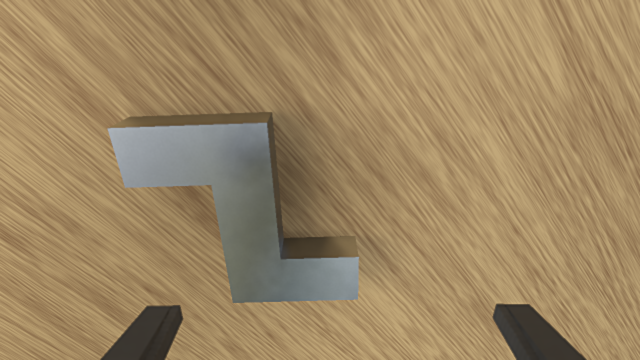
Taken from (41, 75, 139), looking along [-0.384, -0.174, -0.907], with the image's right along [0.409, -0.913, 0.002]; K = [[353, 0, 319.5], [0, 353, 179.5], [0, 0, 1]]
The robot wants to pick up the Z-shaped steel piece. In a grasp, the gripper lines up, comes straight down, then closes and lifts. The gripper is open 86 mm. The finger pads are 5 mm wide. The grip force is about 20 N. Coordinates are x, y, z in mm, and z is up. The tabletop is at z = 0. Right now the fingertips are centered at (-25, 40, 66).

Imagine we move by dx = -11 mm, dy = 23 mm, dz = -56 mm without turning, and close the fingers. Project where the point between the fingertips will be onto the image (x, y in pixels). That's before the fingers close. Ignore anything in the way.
(272, 211)

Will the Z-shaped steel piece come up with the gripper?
Yes
